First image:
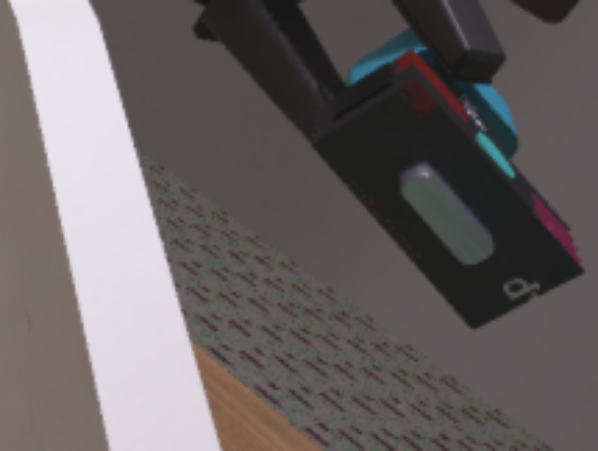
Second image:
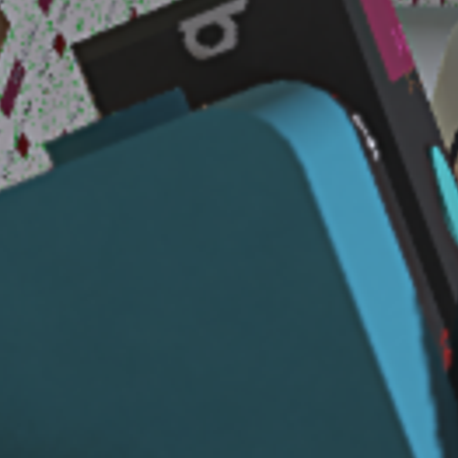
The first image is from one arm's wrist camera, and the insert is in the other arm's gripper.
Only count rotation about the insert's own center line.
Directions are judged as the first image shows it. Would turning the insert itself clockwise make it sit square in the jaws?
no
